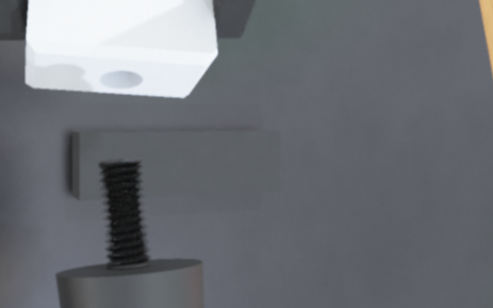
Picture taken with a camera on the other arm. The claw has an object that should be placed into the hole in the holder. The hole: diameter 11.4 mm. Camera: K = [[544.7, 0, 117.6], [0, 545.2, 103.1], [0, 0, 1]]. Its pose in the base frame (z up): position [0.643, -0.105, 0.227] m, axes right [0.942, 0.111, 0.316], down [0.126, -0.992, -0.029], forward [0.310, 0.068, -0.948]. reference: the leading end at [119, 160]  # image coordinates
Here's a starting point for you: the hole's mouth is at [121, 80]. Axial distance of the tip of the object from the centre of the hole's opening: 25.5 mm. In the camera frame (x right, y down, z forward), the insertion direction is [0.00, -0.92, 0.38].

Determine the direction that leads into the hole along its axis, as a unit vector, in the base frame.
[0.00, 0.94, -0.34]
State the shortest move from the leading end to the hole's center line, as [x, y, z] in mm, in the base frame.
[4.7, -4.0, -11.0]
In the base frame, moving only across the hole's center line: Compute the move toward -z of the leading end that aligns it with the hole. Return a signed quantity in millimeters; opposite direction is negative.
11
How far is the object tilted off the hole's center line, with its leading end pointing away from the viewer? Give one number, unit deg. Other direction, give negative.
-11
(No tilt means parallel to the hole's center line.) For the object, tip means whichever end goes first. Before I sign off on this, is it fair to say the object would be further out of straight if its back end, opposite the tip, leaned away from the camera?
Yes
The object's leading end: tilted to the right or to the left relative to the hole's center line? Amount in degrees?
Left, 5 degrees
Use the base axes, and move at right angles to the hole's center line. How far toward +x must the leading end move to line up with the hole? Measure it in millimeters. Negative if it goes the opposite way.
5
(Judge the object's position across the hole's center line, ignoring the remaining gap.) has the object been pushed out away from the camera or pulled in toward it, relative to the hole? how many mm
pulled in toward the camera, 13 mm
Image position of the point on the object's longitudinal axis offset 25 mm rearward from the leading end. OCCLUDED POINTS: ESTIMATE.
[130, 279]
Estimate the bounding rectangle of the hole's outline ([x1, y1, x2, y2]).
[99, 70, 143, 89]
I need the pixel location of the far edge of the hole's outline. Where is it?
[121, 89]
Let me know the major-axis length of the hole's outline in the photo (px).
44 px
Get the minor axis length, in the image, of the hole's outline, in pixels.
19 px
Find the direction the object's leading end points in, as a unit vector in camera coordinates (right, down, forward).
[-0.09, -0.98, 0.20]
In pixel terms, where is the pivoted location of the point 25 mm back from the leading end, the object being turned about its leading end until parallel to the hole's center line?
[120, 279]
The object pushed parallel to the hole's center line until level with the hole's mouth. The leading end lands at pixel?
[119, 57]
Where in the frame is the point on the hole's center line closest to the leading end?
[121, 175]
